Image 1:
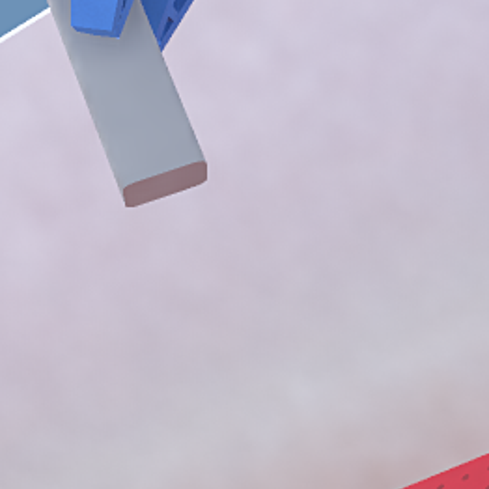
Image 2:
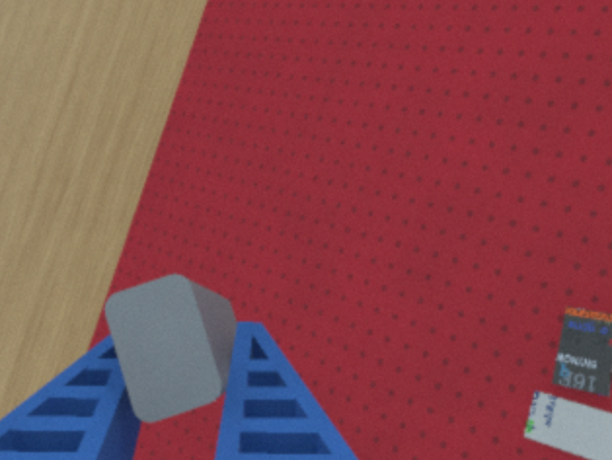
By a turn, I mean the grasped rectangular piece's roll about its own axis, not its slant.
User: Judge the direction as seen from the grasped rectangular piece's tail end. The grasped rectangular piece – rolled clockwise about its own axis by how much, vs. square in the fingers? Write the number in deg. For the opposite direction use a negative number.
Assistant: -19
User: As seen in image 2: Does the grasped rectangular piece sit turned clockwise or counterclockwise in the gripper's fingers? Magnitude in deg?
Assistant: counterclockwise, 19°
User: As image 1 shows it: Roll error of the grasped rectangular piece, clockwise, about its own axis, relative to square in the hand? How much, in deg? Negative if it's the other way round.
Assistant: 19
